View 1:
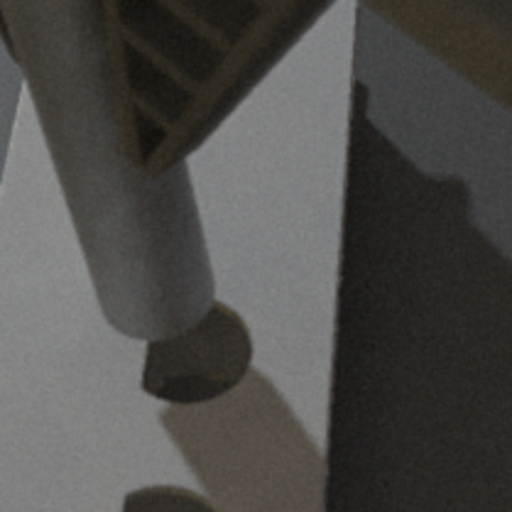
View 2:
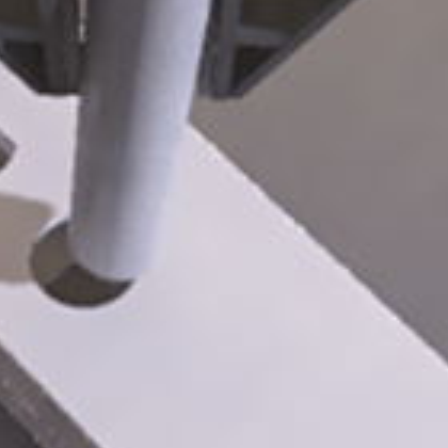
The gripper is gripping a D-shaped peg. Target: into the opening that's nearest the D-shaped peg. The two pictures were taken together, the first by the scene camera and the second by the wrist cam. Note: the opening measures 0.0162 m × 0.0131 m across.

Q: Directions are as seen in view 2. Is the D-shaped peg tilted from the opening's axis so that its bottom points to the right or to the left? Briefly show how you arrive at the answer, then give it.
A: Bottom at [118, 236]
30 mm back along its center line: [138, 97]
If it were straight, that would be at [115, 111]
The difference has a component of 24.2 px to the right
At about 8.49 px/mm, that's 24.2 / 8.49 = 2.9 mm
Its tail end leans asin(2.9 / 30) = 6° that way, so its bottom points to the left
Answer: Left

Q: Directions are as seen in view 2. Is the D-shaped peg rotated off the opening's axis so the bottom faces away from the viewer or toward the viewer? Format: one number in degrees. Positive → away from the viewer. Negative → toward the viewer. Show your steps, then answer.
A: If it were straight, the D-shaped peg would be seen about 29° from end-on
It's seen about 33° from end-on
Its tail end leans 33 - 29 = 4° away from the viewer, so its bottom points toward the viewer
Answer: -4

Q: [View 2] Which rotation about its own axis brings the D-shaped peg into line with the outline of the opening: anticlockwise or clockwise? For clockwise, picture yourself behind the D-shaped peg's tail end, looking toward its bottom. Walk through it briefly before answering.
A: Across its bottom, its midline runs from [79, 242] to [156, 231]
Matched to the opening, that would run from [89, 258] to [147, 216]
So it's rolled about 29° clockwise
Answer: Anticlockwise
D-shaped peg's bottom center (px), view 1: [157, 293]
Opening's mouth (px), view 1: [187, 348]
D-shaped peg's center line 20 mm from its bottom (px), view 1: [126, 184]
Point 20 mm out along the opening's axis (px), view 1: [180, 247]
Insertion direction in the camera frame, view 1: [0.02, 0.56, 0.83]
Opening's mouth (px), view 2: [84, 258]
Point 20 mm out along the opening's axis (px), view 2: [78, 186]
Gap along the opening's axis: 6.5 mm
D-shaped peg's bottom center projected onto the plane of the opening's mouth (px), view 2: [119, 258]
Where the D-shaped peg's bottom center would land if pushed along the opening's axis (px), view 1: [160, 324]

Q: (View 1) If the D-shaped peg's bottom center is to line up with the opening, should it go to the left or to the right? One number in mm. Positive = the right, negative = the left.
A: 3.1

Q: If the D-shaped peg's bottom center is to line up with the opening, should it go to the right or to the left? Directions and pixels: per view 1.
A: Right

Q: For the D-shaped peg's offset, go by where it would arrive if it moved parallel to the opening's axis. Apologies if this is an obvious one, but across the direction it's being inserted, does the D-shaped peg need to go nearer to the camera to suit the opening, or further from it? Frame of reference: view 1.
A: nearer

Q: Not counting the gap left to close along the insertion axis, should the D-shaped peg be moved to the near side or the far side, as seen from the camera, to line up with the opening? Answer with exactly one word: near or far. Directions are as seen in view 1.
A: near
